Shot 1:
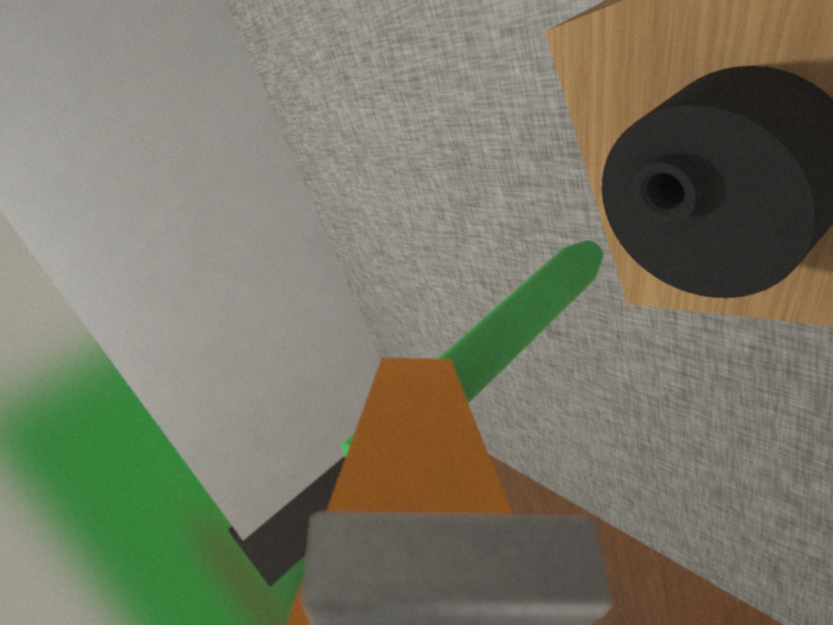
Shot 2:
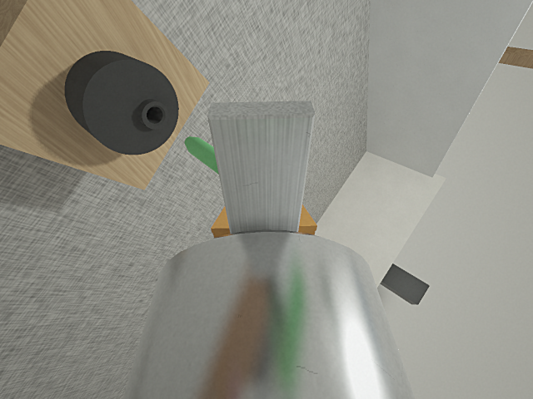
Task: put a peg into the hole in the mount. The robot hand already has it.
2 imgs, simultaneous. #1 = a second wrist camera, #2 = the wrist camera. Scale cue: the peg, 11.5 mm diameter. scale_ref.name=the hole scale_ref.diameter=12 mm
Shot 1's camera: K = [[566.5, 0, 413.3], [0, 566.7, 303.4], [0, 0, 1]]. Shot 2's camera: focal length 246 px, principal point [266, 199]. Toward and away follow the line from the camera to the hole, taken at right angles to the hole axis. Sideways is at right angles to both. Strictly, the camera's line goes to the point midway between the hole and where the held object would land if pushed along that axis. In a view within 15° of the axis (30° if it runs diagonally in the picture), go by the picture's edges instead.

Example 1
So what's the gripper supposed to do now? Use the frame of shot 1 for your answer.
Tilt the peg's back end 2.1 degrees toward the top of the picture, pivoting on its tip. Move the peg 4 mm further from the camera. Then slide it straight in.
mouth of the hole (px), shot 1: [662, 193]
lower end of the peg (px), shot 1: [591, 252]
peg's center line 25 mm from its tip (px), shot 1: [534, 304]
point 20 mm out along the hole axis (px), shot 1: [625, 224]
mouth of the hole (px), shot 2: [155, 115]
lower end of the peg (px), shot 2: [189, 141]
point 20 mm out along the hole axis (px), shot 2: [171, 124]
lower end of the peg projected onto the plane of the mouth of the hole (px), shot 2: [156, 121]
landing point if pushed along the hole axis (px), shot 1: [671, 184]
